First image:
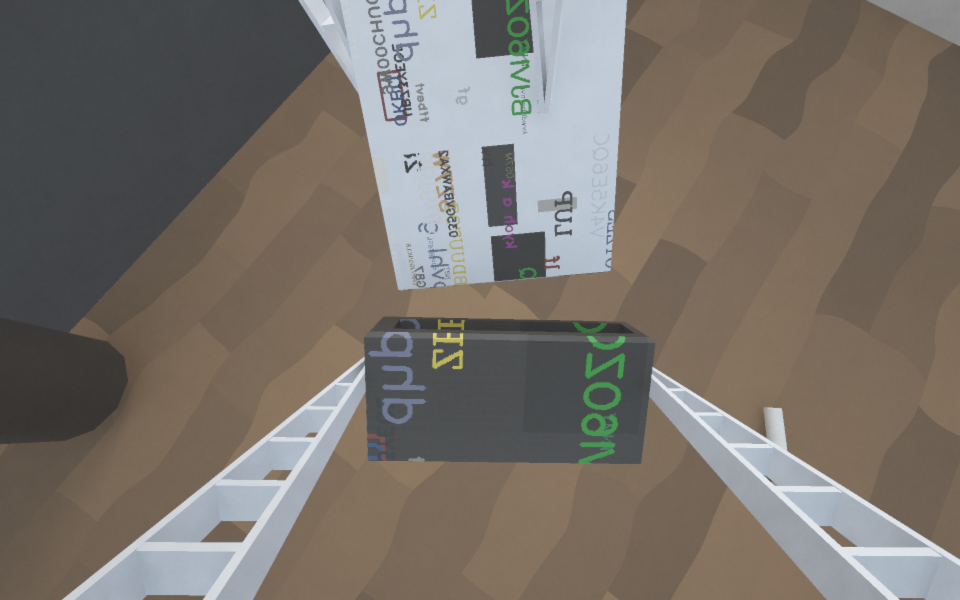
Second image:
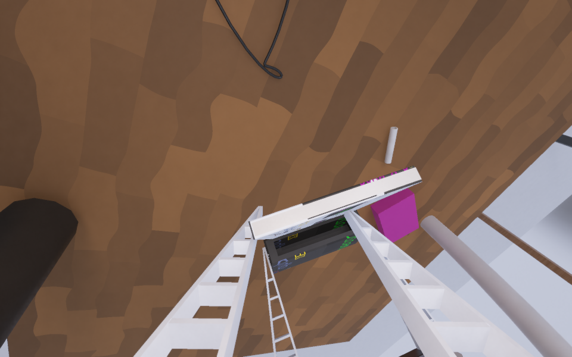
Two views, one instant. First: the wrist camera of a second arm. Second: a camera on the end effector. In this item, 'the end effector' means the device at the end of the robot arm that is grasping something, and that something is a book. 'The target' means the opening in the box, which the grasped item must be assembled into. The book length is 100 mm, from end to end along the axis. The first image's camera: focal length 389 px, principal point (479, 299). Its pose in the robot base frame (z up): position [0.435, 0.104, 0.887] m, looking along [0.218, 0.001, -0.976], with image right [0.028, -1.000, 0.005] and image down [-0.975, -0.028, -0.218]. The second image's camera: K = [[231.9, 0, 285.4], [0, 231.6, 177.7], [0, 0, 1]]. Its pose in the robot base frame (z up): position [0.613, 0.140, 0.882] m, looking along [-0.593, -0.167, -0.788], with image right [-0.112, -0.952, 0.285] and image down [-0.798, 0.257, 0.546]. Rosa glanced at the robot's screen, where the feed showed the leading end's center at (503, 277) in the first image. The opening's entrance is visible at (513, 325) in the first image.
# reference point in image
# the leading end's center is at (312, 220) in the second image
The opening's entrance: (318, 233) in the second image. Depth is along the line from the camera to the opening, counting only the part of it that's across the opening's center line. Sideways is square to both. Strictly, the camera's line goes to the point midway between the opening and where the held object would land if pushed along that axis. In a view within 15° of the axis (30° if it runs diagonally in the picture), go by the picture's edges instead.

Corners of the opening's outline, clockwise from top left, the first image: (400, 318), (620, 323), (635, 333), (392, 328)
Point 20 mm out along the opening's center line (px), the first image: (515, 265)
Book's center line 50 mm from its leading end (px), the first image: (491, 116)
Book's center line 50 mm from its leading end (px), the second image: (320, 213)
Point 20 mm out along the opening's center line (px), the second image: (321, 226)
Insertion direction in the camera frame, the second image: [-0.01, 0.51, 0.86]
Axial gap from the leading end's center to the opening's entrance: 14.9 mm
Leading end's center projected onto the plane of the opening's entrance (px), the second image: (311, 226)
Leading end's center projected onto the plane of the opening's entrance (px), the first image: (501, 319)

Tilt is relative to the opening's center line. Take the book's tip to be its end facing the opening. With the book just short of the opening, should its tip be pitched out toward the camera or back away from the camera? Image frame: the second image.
Out toward the camera

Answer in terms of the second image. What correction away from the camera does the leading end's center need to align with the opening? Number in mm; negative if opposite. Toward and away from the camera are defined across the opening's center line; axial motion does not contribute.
-4.0

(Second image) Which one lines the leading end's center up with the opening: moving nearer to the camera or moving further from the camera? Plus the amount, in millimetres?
Nearer, 4.0 mm

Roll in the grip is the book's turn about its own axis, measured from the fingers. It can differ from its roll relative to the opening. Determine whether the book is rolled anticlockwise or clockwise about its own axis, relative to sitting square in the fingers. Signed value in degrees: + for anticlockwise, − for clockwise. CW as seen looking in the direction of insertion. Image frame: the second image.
20

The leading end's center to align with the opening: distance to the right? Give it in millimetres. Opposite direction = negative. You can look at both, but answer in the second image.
8.1

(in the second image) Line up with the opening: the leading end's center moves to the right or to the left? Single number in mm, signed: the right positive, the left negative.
8.1

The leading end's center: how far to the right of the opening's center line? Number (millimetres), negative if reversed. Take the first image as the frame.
-4.0

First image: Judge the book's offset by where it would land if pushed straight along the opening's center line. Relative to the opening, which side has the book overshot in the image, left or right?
Left
